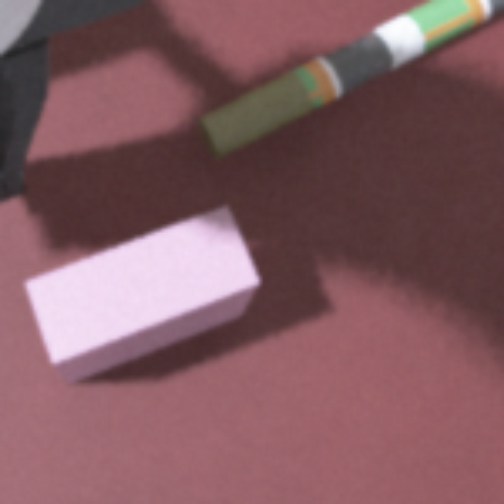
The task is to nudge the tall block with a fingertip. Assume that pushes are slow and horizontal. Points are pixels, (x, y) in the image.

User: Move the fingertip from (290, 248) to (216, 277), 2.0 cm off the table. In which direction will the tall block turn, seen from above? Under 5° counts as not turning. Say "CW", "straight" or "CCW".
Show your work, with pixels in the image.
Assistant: In the image, it goes mostly left.
The center of mass is at (142, 300). Projected to the push's height, it's at (142, 306).
The push's line passes through the center of mass.
Pushing left, through the center of mass, slides it with almost no turn.
Answer: straight
